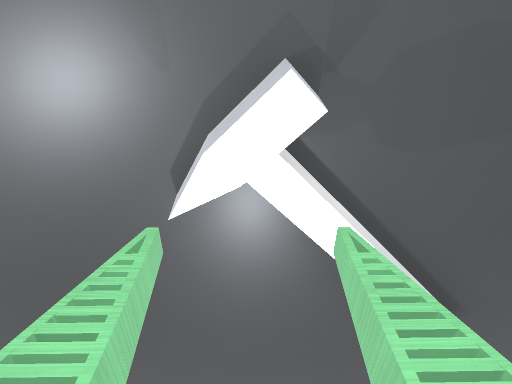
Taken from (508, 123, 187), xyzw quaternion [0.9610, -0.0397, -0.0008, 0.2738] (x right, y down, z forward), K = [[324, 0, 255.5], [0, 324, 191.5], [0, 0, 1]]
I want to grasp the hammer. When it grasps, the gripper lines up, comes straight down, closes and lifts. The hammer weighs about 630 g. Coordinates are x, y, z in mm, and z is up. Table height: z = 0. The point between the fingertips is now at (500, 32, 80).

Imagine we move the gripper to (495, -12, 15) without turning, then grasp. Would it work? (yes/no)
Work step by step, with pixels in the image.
Open fingertips: (190, 228) and (302, 228)
Their height above the table: 15 mm
Way in: a finger hits the hammer at (311, 225).
Answer: no

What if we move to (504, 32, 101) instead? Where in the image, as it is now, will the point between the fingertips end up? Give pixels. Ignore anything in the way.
(260, 275)

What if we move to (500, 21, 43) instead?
(250, 211)

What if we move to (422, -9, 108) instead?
(74, 371)

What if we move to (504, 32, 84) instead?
(258, 245)

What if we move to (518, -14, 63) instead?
(288, 281)

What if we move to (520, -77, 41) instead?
(290, 320)

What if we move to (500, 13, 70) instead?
(251, 256)

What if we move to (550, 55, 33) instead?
(343, 138)
